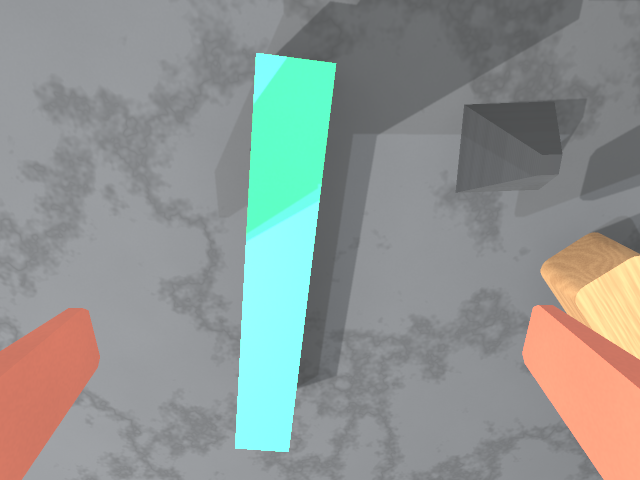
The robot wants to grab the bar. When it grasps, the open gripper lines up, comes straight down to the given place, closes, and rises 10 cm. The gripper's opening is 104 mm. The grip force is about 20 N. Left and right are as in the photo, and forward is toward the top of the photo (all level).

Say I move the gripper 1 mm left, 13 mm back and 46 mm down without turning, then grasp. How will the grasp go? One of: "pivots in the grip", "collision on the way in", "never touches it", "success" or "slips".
success

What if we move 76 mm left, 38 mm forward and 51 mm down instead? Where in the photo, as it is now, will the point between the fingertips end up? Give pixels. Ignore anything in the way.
(76, 141)

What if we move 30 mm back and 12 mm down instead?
(313, 393)

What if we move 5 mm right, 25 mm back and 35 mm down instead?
(327, 333)

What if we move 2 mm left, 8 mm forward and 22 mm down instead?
(304, 261)
